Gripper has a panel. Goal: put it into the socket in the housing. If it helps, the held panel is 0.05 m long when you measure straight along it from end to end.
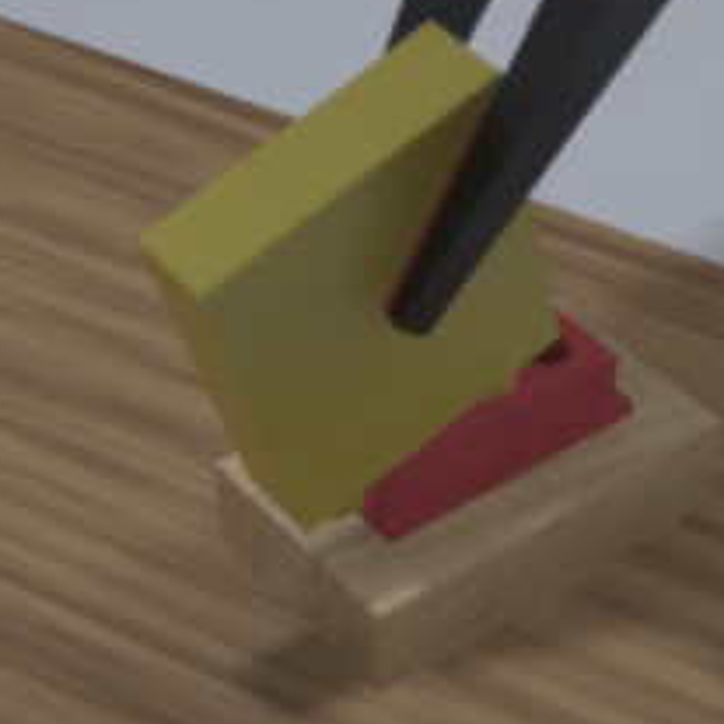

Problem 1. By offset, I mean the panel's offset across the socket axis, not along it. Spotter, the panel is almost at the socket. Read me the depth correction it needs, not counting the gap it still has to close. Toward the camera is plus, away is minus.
-19.9 mm
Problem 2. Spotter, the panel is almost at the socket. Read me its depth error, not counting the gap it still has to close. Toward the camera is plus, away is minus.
+19.9 mm
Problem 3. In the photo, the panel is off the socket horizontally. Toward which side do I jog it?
The right side
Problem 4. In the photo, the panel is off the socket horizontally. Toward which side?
The left side
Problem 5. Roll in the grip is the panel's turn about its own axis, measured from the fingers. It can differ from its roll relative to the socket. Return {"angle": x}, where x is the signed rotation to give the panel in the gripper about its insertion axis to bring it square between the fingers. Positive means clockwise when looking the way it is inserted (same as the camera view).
{"angle": 12}
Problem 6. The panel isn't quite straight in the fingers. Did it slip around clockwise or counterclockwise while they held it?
It slipped around counterclockwise, 12 degrees.
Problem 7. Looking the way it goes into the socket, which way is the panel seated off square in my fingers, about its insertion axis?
Counterclockwise
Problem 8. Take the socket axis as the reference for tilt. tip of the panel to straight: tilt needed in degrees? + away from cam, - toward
-12°
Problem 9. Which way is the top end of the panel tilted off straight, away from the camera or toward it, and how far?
Toward the camera, 12 degrees
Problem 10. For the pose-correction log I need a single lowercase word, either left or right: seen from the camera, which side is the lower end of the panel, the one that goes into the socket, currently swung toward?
right
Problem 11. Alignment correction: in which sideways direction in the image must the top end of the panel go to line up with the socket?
Right
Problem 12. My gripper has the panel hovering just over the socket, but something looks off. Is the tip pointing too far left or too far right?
Too far right.
